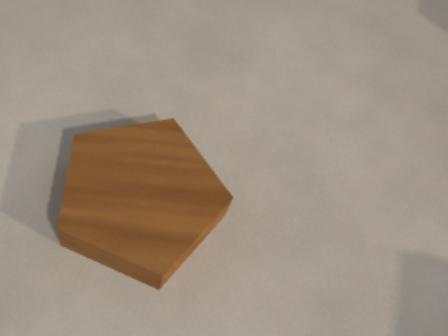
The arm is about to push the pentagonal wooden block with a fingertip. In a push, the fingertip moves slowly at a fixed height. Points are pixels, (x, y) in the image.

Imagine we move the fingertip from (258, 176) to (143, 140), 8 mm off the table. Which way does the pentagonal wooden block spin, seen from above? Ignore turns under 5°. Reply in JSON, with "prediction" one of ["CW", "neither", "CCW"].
{"prediction": "CCW"}
